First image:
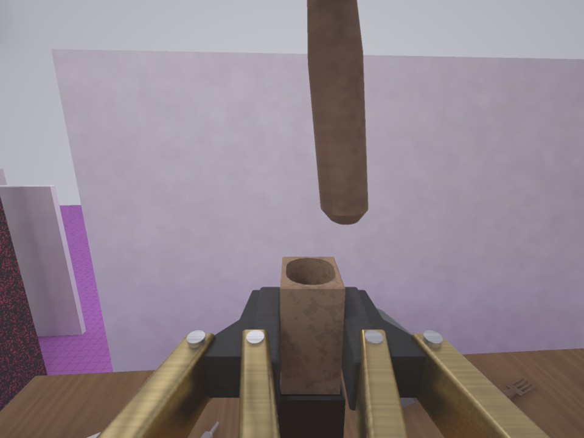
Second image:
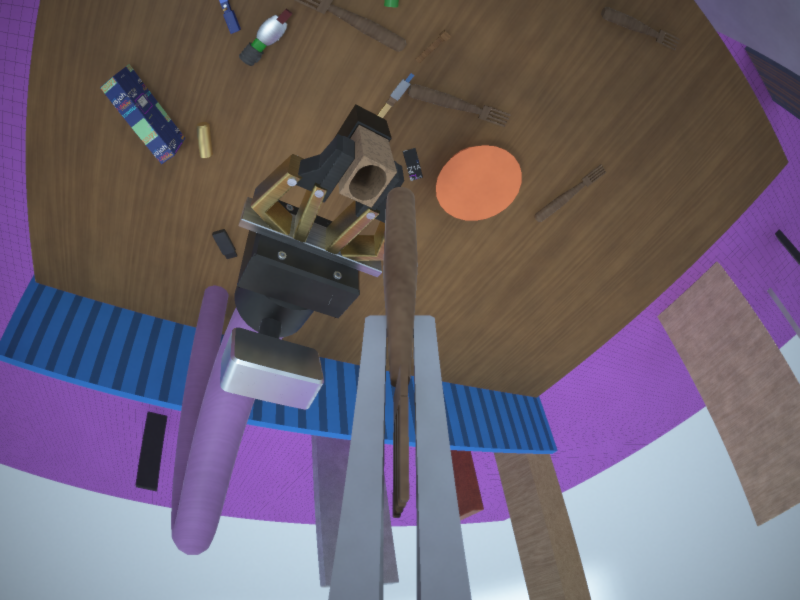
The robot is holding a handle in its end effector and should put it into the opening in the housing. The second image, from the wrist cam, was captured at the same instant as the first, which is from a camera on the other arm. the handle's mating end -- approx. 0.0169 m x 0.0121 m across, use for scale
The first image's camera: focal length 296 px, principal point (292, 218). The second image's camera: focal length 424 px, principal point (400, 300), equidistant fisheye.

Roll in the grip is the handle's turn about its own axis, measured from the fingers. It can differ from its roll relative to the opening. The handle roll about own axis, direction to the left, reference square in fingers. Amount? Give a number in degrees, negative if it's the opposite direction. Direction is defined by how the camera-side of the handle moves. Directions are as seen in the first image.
6

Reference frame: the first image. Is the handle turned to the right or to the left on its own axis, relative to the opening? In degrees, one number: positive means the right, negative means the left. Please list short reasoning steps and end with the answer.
Across its leading end, its midline runs from (335, 222) to (353, 216)
Matched to the opening, that would run from (333, 220) to (355, 218)
So it's rolled about 27° to the right
Final answer: 27

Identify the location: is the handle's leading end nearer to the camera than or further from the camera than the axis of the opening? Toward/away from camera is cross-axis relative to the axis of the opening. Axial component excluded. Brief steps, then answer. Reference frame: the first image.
The first image: leading end at (344, 219), opening at (310, 270)
The second image: leading end at (400, 198), opening at (367, 183)
Let g be the gap along the axis, d the offset away from the first image's camera, and s the offset to the right in the first image
s ≈ 10.3 mm
In the first image it looks 16.4 mm out along the axis: 0.91 g + 0.41 d - 0.02 s = 16.4
In the second image it looks 8.8 mm out along the axis: 0.52 g - 0.6 d + 0.61 s = 8.8
Solving: g = 14.5 mm, d = 8.4 mm
Final answer: further

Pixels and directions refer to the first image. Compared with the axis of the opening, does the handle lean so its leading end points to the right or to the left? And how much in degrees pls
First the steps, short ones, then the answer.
Leading end at (344, 219)
50 mm back along its center line: (333, 45)
If it were straight, that would be at (352, 47)
The difference has a component of 19.5 px to the left
At about 3.7 px/mm, that's 19.5 / 3.7 = 5.3 mm
Its back end leans asin(5.3 / 50) = 6° that way, so its leading end points to the right
Final answer: right, 6 degrees

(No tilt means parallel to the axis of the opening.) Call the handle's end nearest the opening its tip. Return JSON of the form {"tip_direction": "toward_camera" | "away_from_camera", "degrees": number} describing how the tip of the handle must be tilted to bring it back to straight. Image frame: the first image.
{"tip_direction": "toward_camera", "degrees": 5}

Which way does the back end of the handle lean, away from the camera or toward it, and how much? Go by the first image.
Toward the camera, 5 degrees.
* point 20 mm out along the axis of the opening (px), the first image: (311, 207)
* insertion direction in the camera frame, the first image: [0.00, 0.97, 0.26]
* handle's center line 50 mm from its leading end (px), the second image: (400, 276)
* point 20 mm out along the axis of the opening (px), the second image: (371, 206)
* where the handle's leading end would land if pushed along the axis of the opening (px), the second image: (395, 181)
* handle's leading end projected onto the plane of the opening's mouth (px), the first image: (342, 261)

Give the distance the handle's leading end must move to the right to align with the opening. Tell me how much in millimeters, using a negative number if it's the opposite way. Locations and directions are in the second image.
-13.0

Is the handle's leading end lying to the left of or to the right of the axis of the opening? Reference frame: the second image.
right

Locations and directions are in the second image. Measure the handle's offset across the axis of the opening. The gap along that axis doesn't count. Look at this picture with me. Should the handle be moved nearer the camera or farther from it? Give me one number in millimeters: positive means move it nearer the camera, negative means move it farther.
+2.3 mm

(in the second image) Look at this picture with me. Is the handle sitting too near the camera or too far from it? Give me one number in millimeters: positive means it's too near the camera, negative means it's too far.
-2.3 mm
